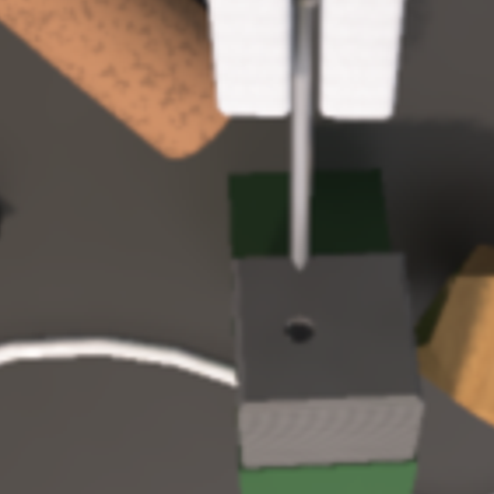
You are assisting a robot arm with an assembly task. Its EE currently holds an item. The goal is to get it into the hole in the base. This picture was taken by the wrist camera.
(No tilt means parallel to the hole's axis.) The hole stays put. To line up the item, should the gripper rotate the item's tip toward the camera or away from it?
Rotate the tip 4° toward the camera.
